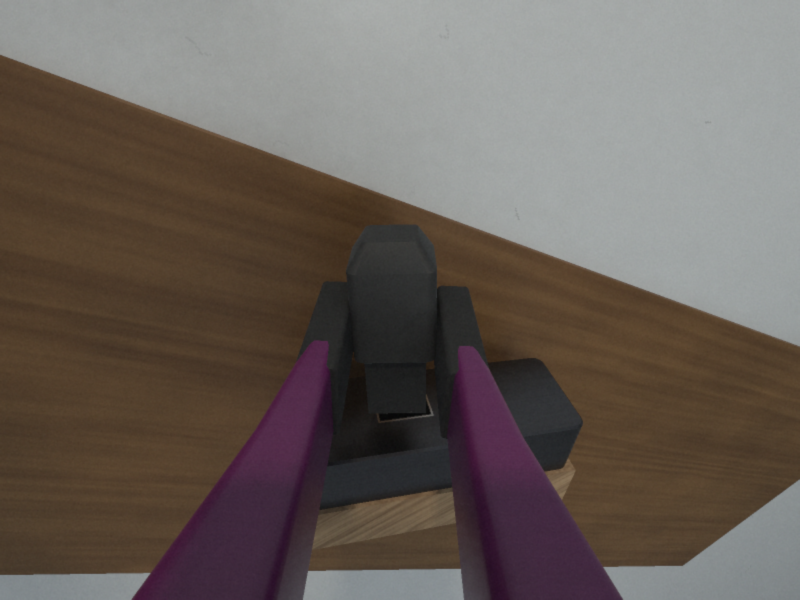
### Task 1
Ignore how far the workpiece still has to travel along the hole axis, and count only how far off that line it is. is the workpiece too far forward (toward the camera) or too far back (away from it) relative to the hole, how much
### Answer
too far forward, 9 mm
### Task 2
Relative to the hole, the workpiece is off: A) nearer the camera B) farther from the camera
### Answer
A
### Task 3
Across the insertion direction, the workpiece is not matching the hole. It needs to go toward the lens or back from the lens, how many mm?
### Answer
Back from the lens, 9 mm.
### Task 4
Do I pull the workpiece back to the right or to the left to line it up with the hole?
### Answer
right
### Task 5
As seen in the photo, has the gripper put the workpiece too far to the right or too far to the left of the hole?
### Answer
It has put it too far to the left.
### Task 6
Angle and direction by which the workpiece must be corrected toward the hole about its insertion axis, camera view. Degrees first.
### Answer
13° counterclockwise
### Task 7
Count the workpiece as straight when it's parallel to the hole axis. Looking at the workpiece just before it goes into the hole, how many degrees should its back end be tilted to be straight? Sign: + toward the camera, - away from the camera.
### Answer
+5°
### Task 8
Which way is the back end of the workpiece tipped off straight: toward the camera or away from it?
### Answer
The back end is tipped away from the camera.
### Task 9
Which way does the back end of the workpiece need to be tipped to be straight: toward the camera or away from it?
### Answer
The back end needs to be tipped toward the camera.
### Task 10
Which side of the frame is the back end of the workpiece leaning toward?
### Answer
Left
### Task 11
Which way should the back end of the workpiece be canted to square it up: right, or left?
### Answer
It should be canted right.
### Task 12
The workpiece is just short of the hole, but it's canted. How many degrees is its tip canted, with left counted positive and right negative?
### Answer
-5°
